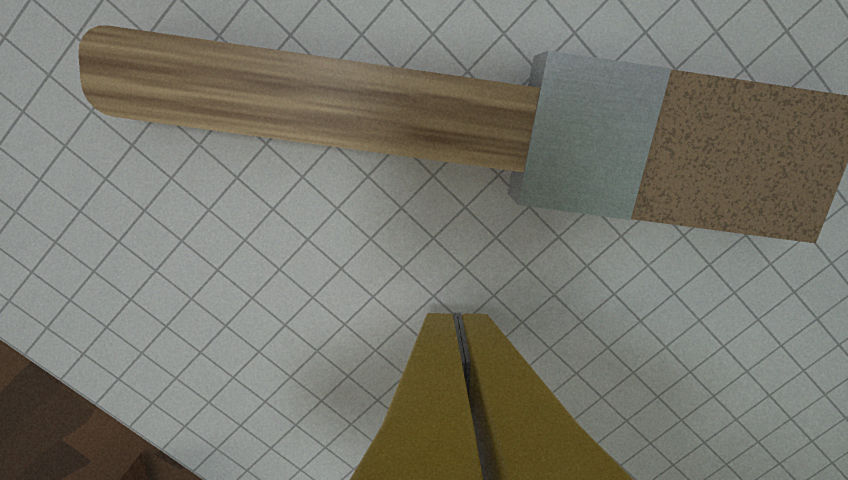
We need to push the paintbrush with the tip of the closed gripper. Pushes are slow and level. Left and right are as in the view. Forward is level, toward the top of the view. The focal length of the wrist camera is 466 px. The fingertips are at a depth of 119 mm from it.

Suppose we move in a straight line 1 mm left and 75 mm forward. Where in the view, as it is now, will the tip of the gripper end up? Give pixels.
[460, 12]

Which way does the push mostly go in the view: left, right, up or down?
up

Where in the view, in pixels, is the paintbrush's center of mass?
[517, 128]

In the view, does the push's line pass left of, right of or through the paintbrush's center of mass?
Left of it

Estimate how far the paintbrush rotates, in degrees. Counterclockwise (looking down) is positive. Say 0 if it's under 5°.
-27
